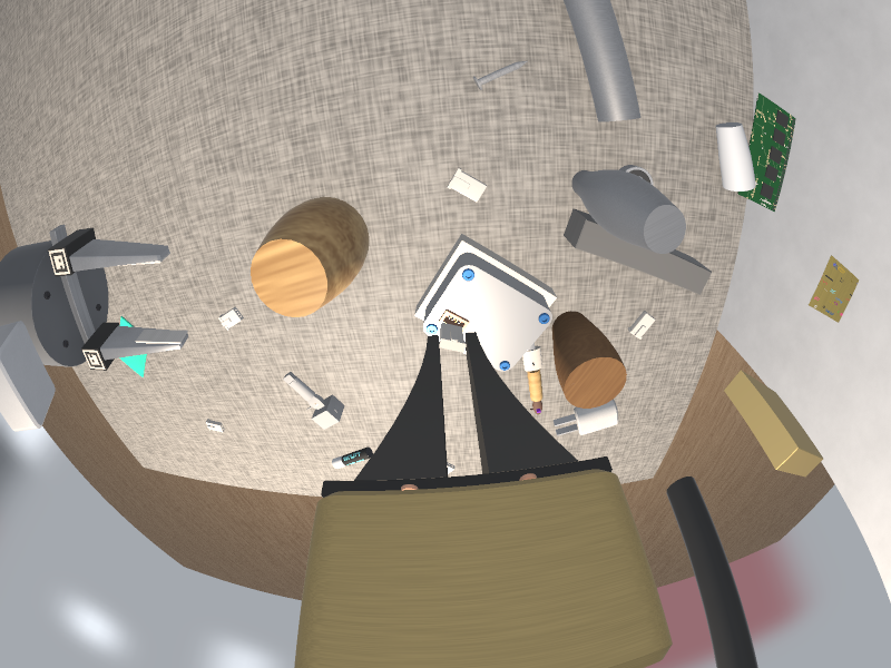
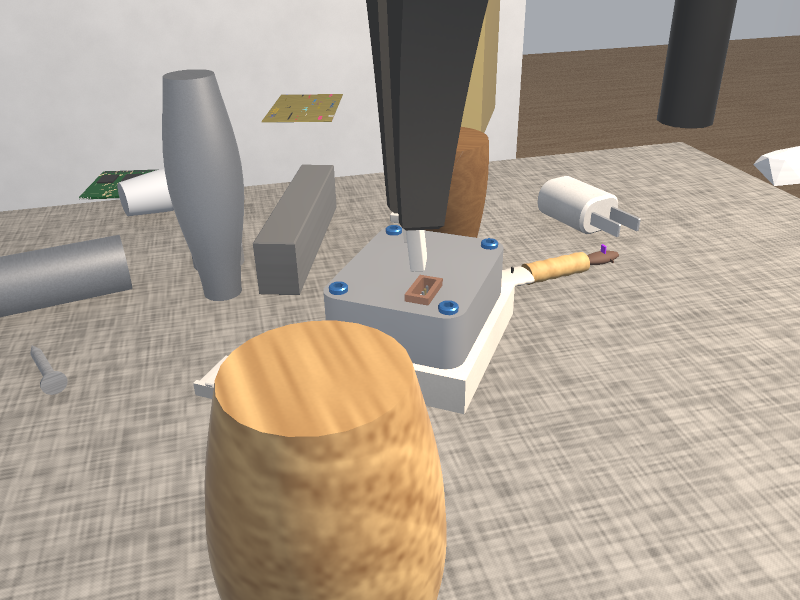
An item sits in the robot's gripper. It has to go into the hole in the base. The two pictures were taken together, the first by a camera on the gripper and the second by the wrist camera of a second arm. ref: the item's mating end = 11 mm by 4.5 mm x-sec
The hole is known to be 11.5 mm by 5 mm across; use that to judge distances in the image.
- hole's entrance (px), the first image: (454, 322)
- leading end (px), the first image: (450, 328)
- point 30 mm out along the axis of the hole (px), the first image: (453, 355)
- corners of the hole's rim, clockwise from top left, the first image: (447, 314), (465, 323), (460, 330), (442, 321)
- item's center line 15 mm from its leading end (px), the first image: (452, 342)
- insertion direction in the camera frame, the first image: [0.04, -0.55, 0.84]
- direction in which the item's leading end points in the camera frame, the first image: [-0.02, -0.47, 0.88]
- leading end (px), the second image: (419, 264)
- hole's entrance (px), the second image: (423, 286)
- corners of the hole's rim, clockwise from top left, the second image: (422, 277), (436, 279), (425, 295), (410, 293)
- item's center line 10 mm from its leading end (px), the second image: (415, 235)
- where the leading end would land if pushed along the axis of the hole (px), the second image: (419, 289)
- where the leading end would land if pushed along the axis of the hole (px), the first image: (451, 319)
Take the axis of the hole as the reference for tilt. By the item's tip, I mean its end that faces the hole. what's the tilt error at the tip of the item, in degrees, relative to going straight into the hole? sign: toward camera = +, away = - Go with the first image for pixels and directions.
-5°
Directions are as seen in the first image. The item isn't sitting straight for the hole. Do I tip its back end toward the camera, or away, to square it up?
Away
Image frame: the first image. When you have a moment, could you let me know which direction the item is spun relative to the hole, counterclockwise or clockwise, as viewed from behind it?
Counterclockwise
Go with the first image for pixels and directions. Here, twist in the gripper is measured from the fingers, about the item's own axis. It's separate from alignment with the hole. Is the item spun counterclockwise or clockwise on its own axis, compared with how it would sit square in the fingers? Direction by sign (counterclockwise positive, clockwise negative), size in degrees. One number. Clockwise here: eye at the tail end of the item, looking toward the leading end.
-19
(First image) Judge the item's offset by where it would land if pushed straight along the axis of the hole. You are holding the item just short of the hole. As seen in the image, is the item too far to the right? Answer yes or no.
No
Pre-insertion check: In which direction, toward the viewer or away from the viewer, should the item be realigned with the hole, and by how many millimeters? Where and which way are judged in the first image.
Away from the viewer, 1.9 mm
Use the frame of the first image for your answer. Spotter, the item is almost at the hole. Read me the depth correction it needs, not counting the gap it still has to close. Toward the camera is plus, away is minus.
-1.9 mm
